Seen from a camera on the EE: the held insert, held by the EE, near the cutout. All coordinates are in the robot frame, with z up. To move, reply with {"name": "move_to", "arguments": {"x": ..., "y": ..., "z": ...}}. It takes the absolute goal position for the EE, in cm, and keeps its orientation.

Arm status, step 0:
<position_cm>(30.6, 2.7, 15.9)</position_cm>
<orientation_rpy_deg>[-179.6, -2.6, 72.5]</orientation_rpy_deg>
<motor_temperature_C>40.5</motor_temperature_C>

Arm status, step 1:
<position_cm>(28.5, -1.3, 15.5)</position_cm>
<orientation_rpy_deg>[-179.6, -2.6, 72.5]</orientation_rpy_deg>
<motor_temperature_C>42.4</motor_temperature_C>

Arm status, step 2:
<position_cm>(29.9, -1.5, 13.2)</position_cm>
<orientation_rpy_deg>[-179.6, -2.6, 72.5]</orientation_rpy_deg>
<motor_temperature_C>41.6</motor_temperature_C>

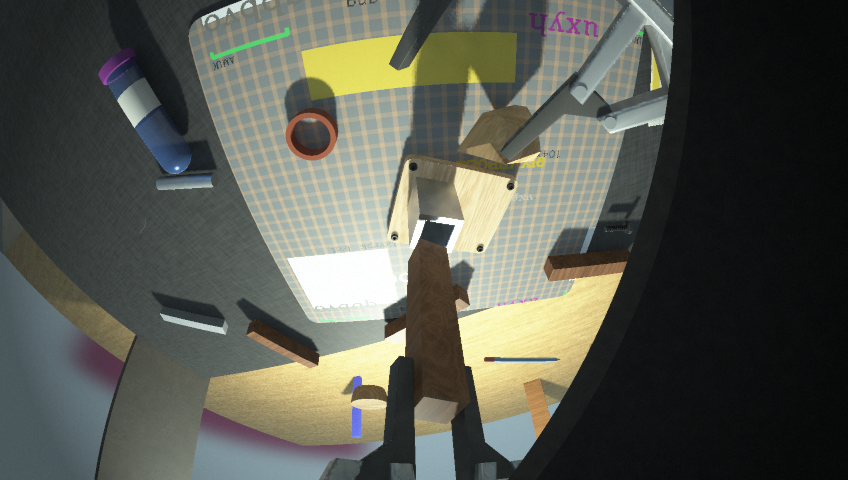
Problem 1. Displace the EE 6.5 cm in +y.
{"name": "move_to", "arguments": {"x": 29.9, "y": 5.0, "z": 13.2}}

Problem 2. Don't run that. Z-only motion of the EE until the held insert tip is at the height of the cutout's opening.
{"name": "move_to", "arguments": {"x": 29.9, "y": -1.5, "z": 12.3}}
